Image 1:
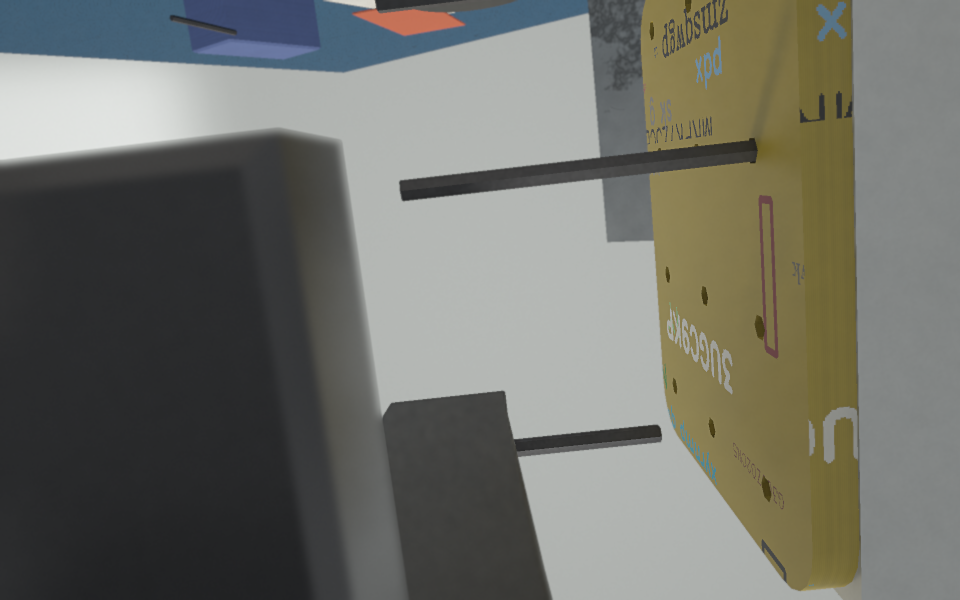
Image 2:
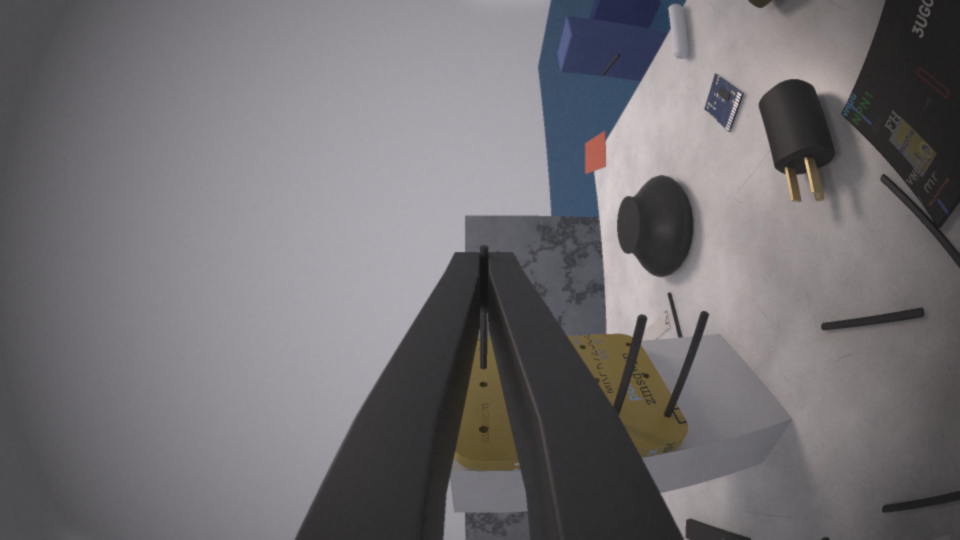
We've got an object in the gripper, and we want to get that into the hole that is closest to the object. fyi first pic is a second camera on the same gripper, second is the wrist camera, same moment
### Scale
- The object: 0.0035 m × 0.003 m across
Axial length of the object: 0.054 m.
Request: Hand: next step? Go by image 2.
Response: It's lined up and straight, so guide it straight in.
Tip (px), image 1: (660, 433)
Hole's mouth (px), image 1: (711, 427)
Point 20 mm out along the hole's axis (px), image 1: (607, 438)
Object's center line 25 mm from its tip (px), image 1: (530, 446)
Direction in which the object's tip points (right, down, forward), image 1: [0.99, -0.11, -0.03]
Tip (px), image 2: (483, 367)
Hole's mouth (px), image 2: (483, 384)
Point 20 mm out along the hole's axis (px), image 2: (483, 348)
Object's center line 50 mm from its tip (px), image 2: (484, 257)
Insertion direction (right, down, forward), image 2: [0.00, 0.92, 0.39]
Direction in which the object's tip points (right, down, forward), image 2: [0.00, 0.92, 0.39]
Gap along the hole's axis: 9.9 mm
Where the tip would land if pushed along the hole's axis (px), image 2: (483, 384)
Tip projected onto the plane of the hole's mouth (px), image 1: (711, 427)
